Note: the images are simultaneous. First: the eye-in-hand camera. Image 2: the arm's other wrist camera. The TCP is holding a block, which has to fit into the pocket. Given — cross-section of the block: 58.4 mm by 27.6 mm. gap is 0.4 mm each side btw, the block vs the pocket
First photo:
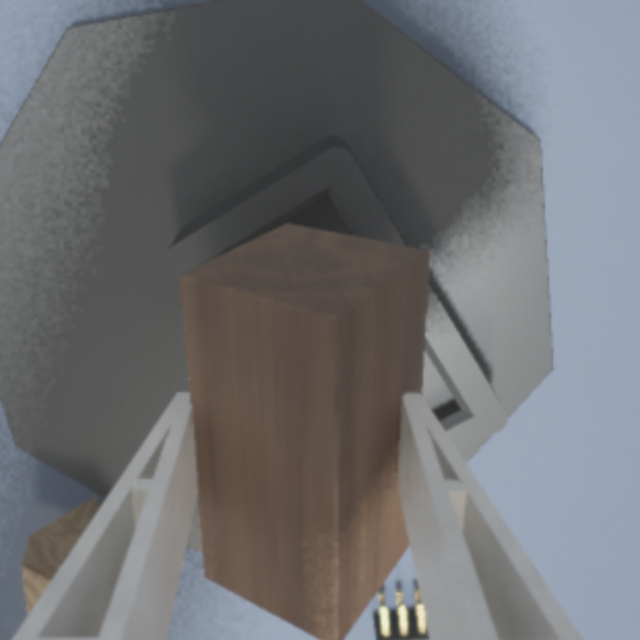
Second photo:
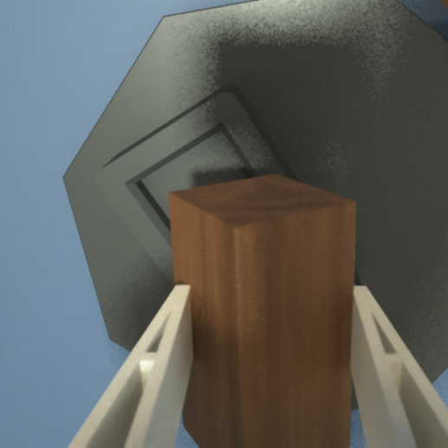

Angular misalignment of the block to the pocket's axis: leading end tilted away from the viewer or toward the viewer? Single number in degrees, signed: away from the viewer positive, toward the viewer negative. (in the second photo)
+10

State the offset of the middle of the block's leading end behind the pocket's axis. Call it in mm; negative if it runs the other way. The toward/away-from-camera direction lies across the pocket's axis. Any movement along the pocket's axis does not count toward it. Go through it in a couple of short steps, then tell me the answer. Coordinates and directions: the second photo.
The second photo: leading end at (228, 299), pocket at (236, 245)
The first photo: leading end at (353, 384), pocket at (342, 342)
Let g be the gap along the axis, d the offset away from the second photo's camera, and s the offset to the right in the second photo
s ≈ 0.1 mm
In the second photo it looks 13.1 mm out along the axis: 0.41 g + 0.91 d = 13.1
In the first photo it looks 7.9 mm out along the axis: 0.42 g - 0.86 d - 0.28 s = 7.9
Solving: g = 25.2 mm, d = 3.1 mm
So: +3.1

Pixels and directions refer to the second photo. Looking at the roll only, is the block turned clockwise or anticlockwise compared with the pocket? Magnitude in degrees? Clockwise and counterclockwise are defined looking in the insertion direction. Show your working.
Across its leading end, its midline runs from (177, 314) to (274, 286)
Matched to the pocket, that would run from (187, 339) to (267, 262)
So it's rolled about 32° clockwise
So: clockwise, 32 deg
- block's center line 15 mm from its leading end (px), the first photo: (310, 423)
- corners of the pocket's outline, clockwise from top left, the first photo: (213, 266), (328, 197), (463, 413), (355, 470)
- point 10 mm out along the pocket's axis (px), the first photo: (345, 363)
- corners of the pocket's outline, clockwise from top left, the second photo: (133, 185), (220, 131), (332, 301), (250, 346)
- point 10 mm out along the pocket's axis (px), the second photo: (233, 260)
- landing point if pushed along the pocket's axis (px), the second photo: (235, 255)
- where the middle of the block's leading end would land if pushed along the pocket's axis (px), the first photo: (345, 330)

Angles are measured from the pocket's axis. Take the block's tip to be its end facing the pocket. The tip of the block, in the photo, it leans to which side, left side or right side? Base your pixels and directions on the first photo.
right

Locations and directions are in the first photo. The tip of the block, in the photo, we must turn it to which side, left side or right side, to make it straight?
left
